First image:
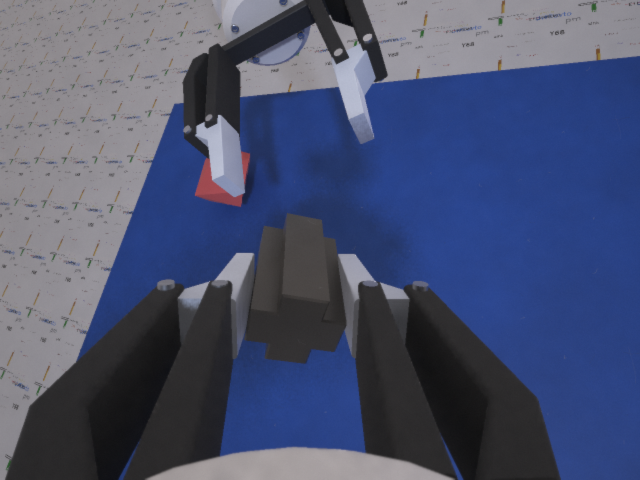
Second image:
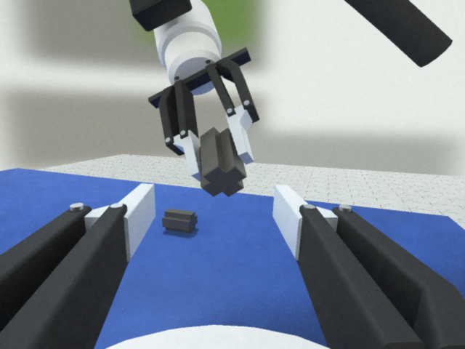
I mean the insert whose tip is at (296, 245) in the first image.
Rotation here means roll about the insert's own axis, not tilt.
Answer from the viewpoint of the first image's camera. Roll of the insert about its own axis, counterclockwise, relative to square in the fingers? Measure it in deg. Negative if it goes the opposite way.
-12
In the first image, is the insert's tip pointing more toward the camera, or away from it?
Away
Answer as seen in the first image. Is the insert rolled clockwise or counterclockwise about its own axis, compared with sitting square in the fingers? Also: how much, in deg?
Clockwise, 12°
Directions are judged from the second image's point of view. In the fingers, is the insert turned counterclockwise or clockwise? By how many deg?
Counterclockwise, 12°
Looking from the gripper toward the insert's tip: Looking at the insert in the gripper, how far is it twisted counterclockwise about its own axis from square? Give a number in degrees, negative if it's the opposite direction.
-12
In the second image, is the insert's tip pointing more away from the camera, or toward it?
Toward
